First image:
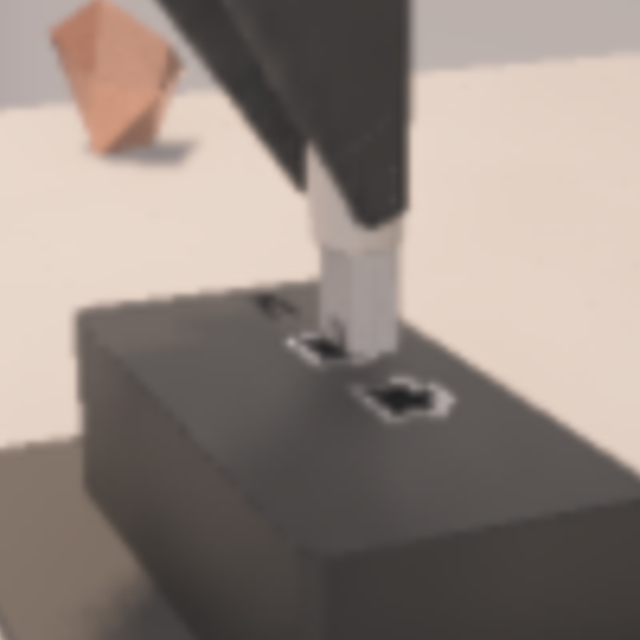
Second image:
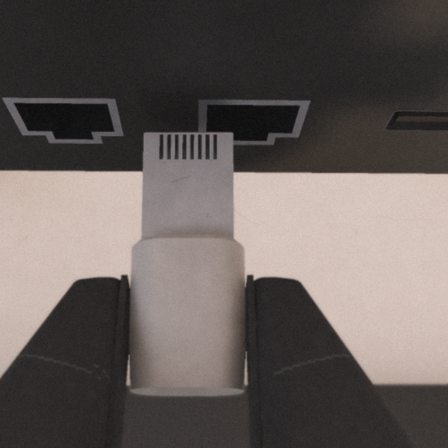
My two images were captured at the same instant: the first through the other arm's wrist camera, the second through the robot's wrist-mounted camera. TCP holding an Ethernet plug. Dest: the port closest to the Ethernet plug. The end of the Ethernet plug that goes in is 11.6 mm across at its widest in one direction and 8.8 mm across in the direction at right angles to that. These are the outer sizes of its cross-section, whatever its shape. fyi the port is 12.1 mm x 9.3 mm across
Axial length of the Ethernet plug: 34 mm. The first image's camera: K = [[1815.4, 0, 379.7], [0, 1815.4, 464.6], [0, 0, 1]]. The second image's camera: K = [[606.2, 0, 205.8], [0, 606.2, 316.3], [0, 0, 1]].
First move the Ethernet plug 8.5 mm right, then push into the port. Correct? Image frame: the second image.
Yes. It's already straight, so go ahead.
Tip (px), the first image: (358, 343)
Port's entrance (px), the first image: (331, 349)
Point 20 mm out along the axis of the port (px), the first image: (329, 217)
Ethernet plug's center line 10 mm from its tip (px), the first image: (357, 276)
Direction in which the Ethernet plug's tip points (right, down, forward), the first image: [0.01, 0.93, 0.36]
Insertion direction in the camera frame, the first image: [0.01, 0.93, 0.36]
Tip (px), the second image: (189, 143)
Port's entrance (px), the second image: (251, 119)
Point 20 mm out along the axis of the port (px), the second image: (253, 260)
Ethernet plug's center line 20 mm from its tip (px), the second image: (188, 286)
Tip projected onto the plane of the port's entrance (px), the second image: (189, 121)
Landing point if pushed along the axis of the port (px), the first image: (358, 364)
